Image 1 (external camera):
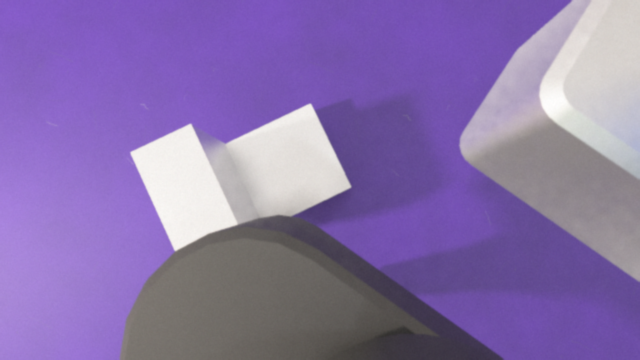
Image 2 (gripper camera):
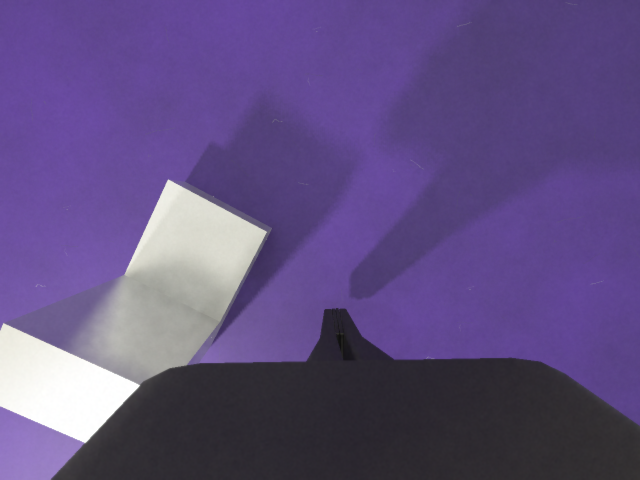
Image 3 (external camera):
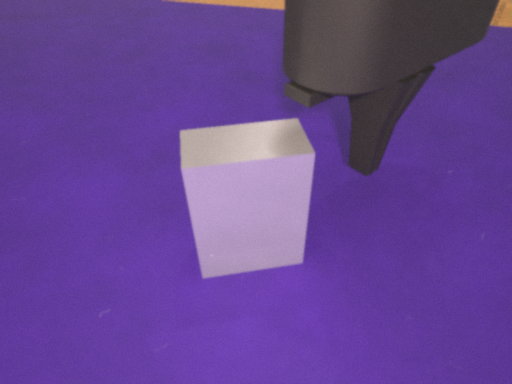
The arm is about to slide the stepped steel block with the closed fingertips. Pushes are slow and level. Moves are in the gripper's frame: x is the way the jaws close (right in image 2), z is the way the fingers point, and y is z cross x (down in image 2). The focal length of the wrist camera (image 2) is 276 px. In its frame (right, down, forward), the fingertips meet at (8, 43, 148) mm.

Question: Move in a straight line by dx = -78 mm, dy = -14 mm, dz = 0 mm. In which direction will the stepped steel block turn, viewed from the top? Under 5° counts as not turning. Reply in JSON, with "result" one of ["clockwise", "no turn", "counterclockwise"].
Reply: {"result": "no turn"}
